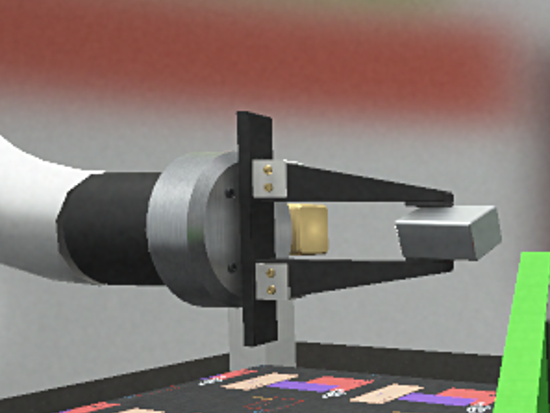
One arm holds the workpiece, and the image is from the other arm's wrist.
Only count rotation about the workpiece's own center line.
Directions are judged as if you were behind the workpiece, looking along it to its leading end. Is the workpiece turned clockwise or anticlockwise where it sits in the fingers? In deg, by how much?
20 deg clockwise
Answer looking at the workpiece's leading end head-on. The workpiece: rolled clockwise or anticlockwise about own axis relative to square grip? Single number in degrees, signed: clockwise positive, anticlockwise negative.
-20
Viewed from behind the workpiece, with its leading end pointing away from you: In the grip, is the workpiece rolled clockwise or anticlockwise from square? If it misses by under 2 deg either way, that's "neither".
Clockwise
